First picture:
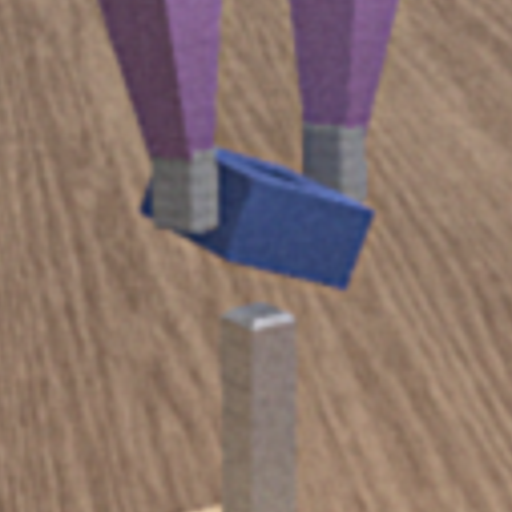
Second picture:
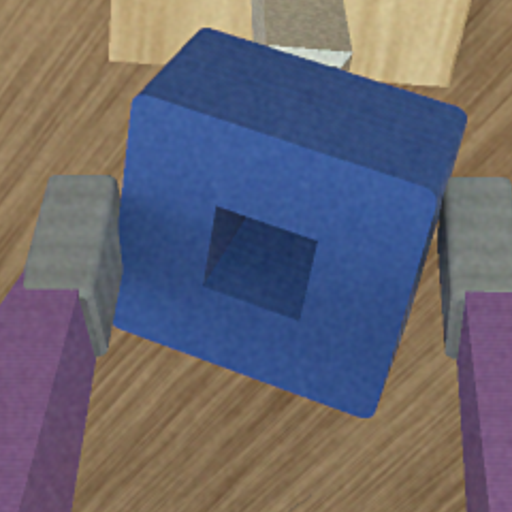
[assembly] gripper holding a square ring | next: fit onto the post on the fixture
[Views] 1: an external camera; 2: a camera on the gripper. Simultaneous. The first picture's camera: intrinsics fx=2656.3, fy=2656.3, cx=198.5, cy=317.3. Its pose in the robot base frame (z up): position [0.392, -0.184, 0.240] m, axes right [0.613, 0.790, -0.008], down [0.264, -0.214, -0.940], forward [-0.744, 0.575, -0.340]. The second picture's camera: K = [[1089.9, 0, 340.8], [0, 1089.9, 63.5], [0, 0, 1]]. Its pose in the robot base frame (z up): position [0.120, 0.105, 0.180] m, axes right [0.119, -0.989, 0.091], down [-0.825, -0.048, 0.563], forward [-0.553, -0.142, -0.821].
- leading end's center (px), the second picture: [307, 180]
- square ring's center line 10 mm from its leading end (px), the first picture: [261, 198]
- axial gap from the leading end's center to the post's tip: 9.8 mm

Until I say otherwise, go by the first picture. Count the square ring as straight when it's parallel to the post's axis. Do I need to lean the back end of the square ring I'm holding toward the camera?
Yes.

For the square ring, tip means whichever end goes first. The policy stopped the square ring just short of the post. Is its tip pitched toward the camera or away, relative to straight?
Its tip is pitched toward the camera.
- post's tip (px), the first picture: [258, 310]

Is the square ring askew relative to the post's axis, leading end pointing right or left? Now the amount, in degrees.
20 degrees left

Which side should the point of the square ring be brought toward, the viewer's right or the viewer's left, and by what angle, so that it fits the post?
The viewer's right, 20°
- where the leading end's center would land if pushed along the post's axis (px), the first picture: [241, 304]
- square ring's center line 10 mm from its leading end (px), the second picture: [275, 234]

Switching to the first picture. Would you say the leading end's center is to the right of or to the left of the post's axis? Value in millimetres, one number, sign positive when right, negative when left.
-2.9

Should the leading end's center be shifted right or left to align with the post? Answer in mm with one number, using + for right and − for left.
2.9

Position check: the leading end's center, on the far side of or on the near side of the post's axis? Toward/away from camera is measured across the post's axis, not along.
far side

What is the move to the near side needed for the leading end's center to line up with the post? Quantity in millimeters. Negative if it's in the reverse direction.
3.4
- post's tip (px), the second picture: [304, 90]

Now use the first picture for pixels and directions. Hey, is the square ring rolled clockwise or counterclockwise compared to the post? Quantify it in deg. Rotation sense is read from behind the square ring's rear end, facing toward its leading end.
1 degree clockwise
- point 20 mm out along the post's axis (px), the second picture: [317, 213]
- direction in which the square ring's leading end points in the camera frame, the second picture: [0.28, -0.44, 0.85]
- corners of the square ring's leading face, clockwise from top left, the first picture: [134, 211], [256, 242], [349, 292], [225, 261]

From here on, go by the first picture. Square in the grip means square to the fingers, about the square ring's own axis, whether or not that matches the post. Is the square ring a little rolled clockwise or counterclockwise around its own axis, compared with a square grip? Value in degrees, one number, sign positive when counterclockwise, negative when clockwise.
-11
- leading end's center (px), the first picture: [241, 251]
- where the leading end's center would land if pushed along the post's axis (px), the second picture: [301, 123]
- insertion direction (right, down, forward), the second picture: [-0.09, -0.56, 0.82]

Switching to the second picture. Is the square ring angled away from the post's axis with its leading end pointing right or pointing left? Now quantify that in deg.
21 degrees right

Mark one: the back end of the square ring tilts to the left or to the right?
left

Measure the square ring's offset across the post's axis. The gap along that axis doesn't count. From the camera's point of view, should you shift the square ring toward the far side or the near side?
The near side

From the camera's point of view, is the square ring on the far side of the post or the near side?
The far side
